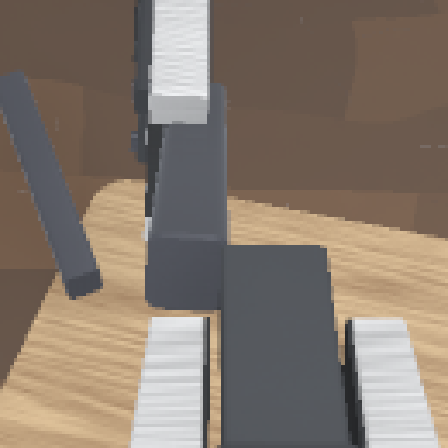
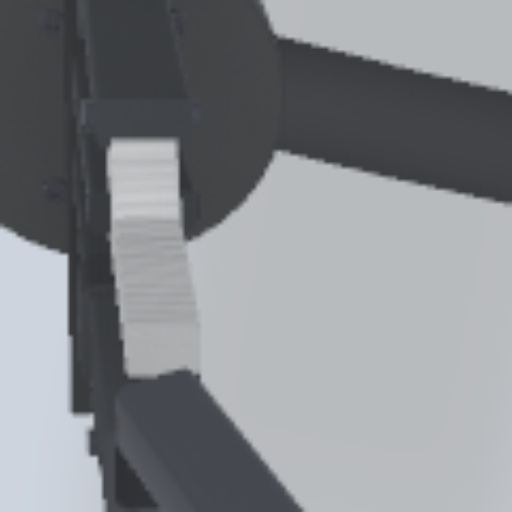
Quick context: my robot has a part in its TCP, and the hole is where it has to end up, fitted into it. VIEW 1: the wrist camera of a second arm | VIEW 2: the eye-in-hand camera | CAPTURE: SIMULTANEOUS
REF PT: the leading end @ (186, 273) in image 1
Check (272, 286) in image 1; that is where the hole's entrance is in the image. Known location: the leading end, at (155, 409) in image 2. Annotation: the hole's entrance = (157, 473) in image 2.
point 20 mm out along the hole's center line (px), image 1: (266, 196)
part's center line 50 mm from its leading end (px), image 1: (193, 165)
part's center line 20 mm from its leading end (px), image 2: (220, 497)
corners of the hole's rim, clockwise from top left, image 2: (114, 440), (201, 436), (198, 505), (115, 509)
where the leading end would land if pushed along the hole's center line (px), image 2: (153, 401)
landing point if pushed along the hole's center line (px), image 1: (186, 282)
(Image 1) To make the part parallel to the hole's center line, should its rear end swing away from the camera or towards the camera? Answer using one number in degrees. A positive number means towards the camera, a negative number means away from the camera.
+18
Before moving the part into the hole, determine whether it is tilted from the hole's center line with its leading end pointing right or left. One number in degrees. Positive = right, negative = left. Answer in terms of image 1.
0
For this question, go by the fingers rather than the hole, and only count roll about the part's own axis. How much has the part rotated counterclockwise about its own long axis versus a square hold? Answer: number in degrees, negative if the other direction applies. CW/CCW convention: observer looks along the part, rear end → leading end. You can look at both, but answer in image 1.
-1
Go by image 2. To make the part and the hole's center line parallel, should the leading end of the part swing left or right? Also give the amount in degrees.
right, 18 degrees
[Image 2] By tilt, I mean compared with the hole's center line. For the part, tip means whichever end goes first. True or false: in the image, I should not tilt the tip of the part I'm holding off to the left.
True
